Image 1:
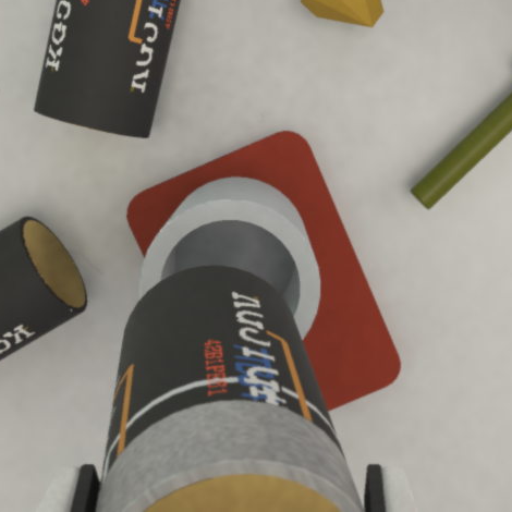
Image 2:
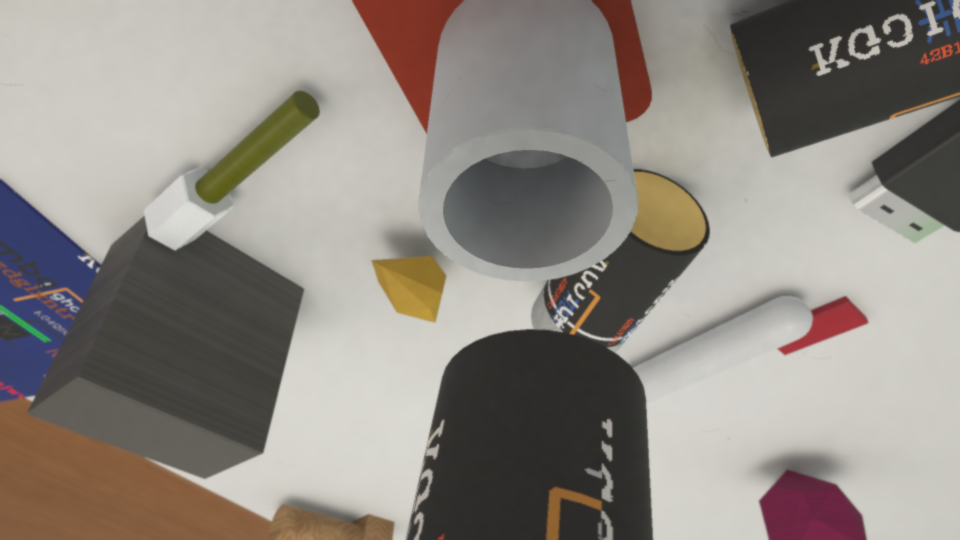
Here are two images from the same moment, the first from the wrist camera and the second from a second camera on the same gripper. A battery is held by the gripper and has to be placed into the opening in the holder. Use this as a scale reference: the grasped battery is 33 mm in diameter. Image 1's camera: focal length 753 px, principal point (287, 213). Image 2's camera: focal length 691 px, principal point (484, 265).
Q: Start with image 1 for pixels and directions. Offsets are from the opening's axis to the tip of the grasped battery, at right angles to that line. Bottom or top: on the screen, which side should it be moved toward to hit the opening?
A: top
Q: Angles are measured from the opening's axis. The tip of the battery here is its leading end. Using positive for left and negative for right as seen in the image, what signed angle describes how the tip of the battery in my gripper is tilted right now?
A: 6.1°
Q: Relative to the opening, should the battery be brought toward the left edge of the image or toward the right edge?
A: It should be brought toward the right edge.
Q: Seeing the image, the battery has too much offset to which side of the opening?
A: The left
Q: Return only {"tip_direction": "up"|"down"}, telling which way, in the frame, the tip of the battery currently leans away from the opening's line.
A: {"tip_direction": "up"}
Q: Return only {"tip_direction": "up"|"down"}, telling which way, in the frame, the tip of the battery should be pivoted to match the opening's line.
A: {"tip_direction": "down"}
